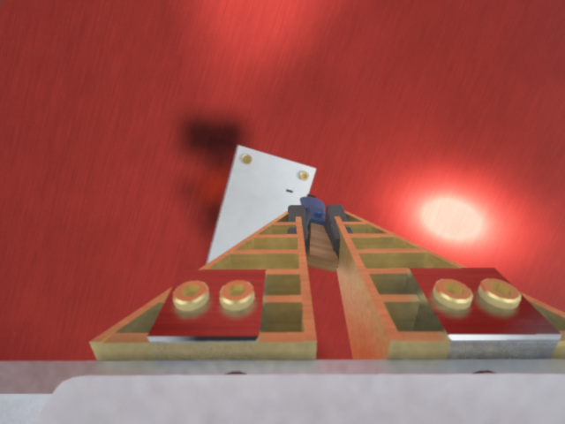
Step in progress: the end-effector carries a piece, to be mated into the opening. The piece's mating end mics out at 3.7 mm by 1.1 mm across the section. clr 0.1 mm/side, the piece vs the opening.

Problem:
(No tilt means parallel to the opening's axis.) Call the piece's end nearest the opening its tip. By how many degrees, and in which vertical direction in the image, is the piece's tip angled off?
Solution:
13° up
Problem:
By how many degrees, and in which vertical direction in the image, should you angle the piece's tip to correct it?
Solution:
13° down
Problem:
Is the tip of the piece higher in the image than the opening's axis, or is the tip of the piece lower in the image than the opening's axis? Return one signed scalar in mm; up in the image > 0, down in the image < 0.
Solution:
2.9
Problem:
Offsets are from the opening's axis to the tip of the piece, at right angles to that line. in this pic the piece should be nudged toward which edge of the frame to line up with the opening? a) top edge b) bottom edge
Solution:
b
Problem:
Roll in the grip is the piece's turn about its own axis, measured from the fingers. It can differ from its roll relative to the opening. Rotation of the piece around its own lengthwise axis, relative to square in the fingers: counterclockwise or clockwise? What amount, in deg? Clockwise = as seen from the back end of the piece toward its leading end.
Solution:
Can't tell exactly from this view: probably between 34° clockwise and 1° counterclockwise. A closer look or another angle would help.
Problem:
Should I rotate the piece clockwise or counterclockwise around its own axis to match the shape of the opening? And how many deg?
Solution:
Can't tell exactly from this view: probably between 23° clockwise and 12° counterclockwise. I'd look again from closer, or from another side.
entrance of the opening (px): [289, 191]
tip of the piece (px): [310, 195]
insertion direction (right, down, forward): [-0.22, -0.22, 0.95]
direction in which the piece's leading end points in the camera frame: [0.00, -0.44, 0.90]
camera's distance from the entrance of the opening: 15.7 cm
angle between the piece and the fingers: 0°
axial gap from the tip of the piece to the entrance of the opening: 29.8 mm
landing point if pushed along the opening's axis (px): [293, 185]
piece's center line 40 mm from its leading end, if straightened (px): [350, 219]
